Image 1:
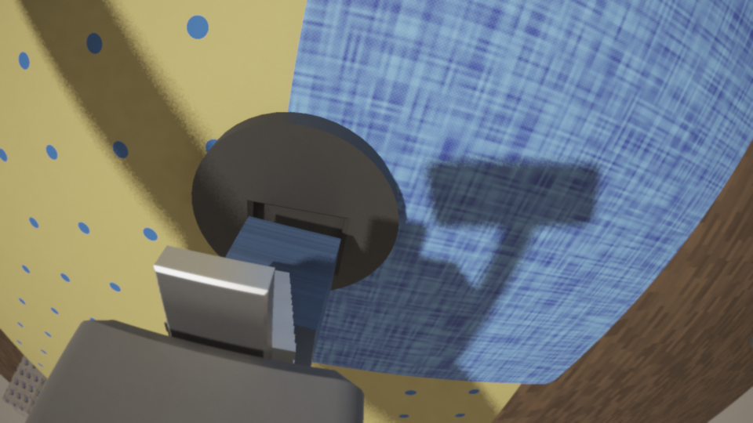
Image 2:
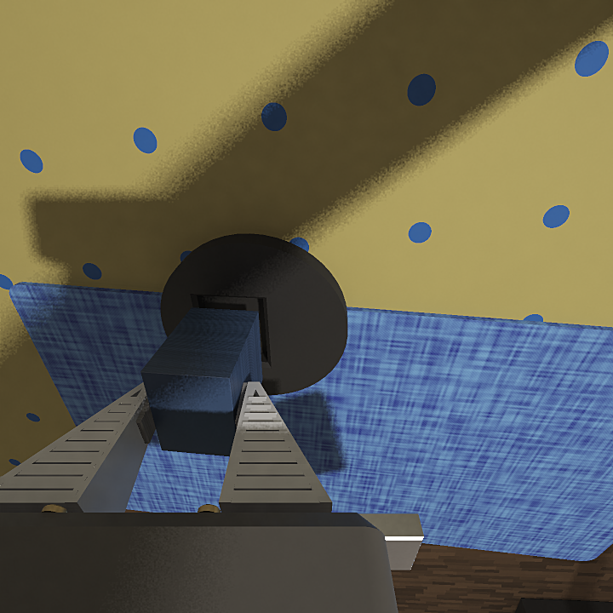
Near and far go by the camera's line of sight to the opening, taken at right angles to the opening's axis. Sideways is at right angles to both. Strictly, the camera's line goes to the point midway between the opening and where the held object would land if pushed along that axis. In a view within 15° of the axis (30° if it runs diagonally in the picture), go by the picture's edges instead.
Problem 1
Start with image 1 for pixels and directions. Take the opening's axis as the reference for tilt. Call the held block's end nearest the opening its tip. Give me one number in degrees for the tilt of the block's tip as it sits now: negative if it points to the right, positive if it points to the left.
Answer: -5°
